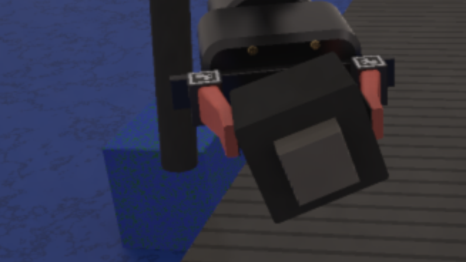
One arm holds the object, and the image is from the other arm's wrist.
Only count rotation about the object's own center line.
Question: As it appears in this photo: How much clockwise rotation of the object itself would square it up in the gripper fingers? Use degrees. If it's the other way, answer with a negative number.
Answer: 17
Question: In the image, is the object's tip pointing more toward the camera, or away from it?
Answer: toward
